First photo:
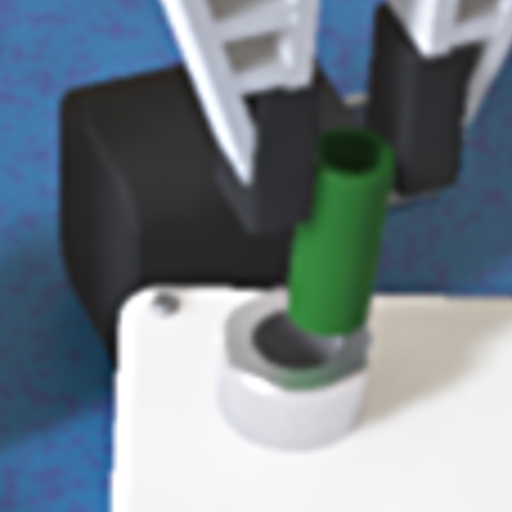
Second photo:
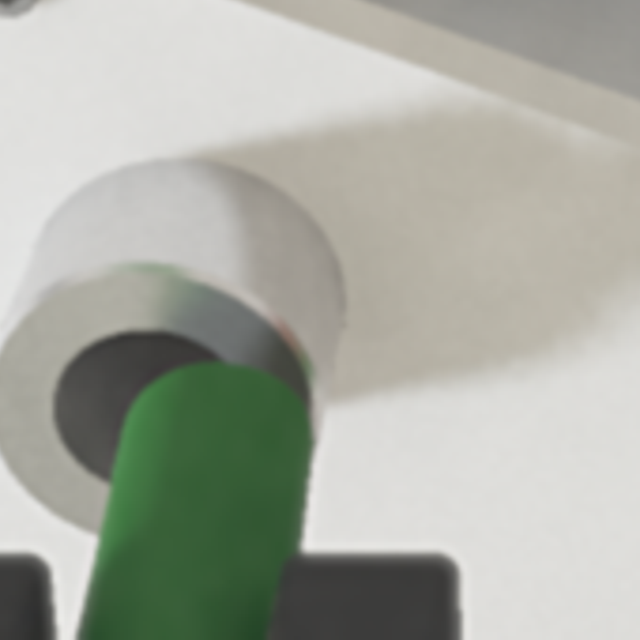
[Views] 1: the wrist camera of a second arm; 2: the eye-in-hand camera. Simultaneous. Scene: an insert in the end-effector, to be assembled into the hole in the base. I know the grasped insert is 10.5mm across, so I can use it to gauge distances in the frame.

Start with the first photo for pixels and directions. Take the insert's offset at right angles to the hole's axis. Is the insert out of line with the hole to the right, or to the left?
right

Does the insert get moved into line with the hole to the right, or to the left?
left

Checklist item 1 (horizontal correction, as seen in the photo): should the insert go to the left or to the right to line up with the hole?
Left

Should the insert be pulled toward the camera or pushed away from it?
pulled

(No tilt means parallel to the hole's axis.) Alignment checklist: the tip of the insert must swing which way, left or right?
right

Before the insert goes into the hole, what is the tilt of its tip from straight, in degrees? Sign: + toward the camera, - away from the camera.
+2°

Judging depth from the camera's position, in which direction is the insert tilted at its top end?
Away from the camera's position
